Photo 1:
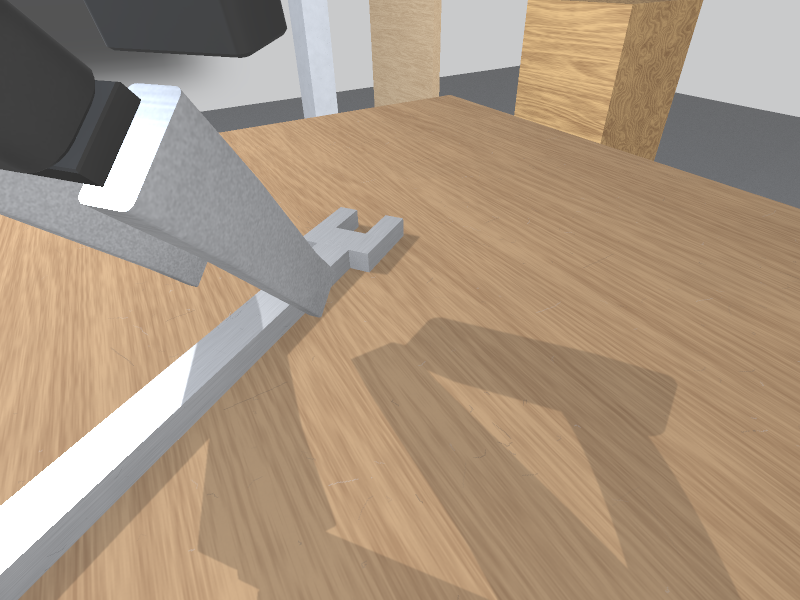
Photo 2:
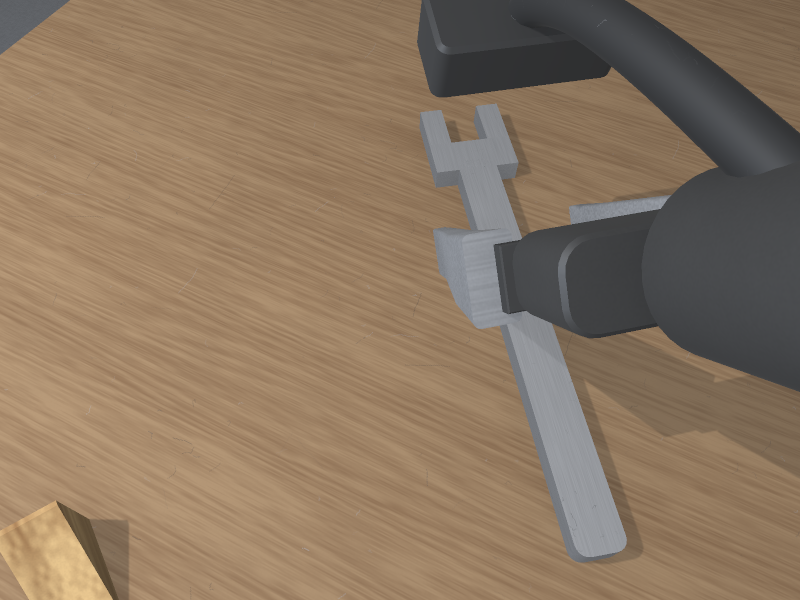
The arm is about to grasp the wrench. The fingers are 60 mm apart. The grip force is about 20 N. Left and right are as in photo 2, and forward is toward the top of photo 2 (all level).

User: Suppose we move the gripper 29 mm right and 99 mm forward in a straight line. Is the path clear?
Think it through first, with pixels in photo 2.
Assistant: Path of the gripper's tip: (511, 239) to (547, 97)
Height above the table: 27 mm to 27 mm
Nothing is in the way.
Answer: Yes.
